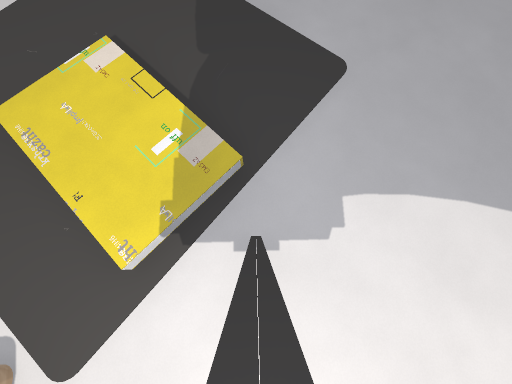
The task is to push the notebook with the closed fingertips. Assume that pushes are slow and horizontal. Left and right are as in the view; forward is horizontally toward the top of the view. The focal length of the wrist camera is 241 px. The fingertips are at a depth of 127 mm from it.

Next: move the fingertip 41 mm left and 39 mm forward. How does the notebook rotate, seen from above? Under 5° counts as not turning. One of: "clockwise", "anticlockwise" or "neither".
neither
